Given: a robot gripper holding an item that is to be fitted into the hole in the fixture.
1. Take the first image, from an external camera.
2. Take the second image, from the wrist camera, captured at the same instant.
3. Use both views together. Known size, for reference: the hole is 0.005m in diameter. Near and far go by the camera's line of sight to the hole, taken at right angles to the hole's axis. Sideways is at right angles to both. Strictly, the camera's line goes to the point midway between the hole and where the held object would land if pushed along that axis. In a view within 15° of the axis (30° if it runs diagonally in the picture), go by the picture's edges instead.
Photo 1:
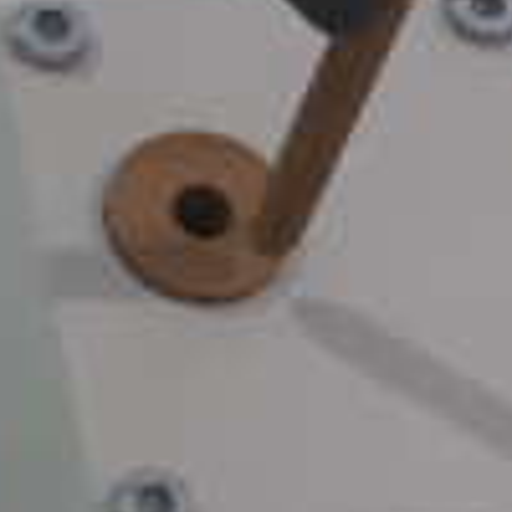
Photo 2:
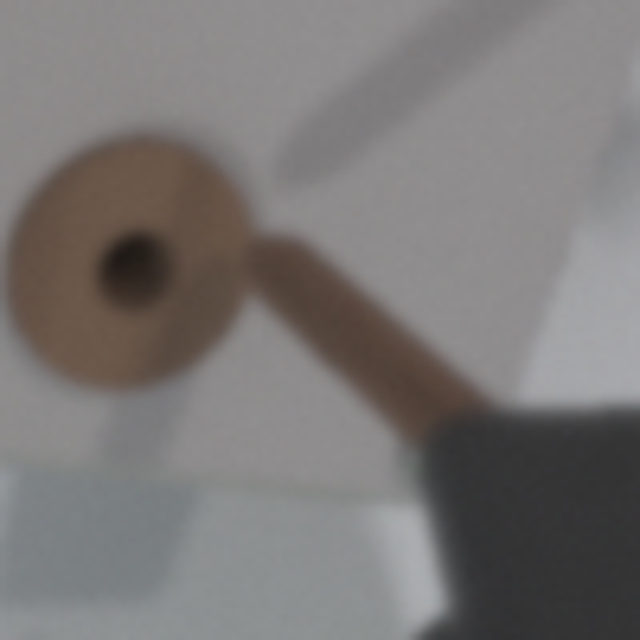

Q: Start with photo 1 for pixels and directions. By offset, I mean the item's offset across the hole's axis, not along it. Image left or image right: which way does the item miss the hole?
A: Image right

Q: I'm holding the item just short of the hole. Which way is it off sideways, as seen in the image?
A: Right.
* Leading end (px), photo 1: (269, 243)
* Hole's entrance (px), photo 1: (202, 211)
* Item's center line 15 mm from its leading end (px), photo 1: (315, 142)
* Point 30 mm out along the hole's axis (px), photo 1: (292, 1)
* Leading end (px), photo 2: (264, 255)
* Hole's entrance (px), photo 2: (136, 271)
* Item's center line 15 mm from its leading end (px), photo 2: (380, 360)
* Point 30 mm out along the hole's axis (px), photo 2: (362, 508)
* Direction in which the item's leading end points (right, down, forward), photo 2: [-0.34, -0.45, 0.83]
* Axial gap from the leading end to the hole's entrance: 3.9 mm
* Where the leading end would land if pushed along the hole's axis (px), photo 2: (237, 230)
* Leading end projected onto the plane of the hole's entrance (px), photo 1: (257, 268)
